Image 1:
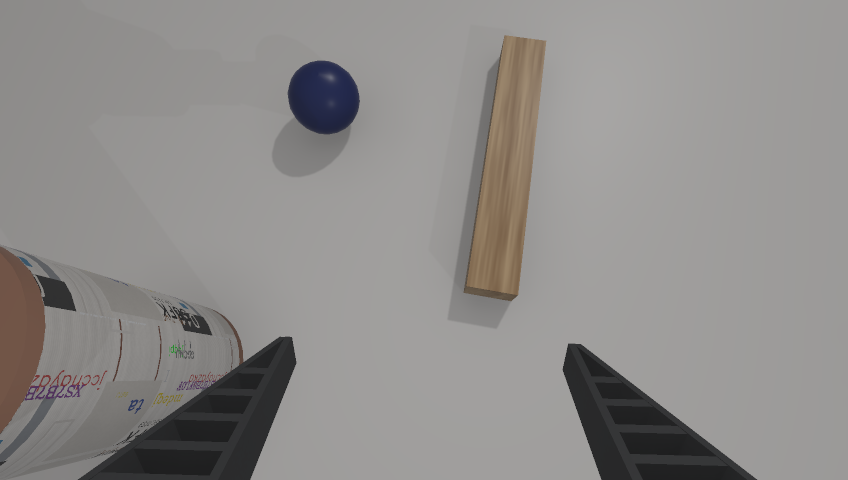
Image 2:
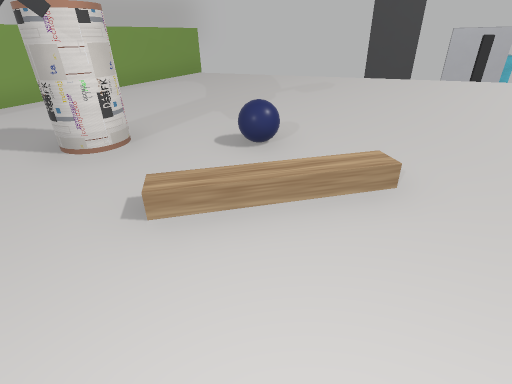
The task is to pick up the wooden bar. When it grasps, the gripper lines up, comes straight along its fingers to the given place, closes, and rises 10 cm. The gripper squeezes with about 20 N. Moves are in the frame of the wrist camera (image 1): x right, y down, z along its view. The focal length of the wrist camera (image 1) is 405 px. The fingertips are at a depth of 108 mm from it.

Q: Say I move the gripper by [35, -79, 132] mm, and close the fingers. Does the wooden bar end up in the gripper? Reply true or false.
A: true

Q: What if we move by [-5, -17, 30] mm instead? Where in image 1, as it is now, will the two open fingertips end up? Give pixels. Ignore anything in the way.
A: [307, 276] and [520, 281]
